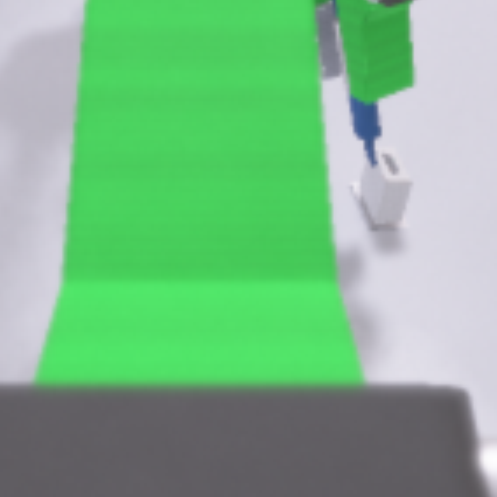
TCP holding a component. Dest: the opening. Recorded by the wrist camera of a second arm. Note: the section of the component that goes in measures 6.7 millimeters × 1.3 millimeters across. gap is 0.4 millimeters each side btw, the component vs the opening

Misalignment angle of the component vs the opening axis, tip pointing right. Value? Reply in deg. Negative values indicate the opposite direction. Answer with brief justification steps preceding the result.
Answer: Tip at [372, 161]
10 mm back along its center line: [366, 122]
If it were straight, that would be at [381, 127]
The difference has a component of 15.7 px left
At about 4.39 px/mm, that's 15.7 / 4.39 = 3.6 mm
Its tail end leans asin(3.6 / 10) = 21° that way, so its tip points right
Answer: 21

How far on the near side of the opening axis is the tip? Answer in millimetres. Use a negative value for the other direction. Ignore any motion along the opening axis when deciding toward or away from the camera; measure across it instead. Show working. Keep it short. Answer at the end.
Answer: Tip at [372, 161], opening at [390, 163]
Gap along the axis ≈ 3.1 mm
Pushed straight in, it lands at [369, 171]
Its miss has a component of 13.3 px to the near side
Scale that way ≈ 2.56 px/mm
Offset = 13.3 / 2.56 = 5.2 mm
Answer: 5.2
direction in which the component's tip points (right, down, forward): [0.19, 0.94, 0.29]
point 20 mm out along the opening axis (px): [409, 96]
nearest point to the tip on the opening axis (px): [393, 153]
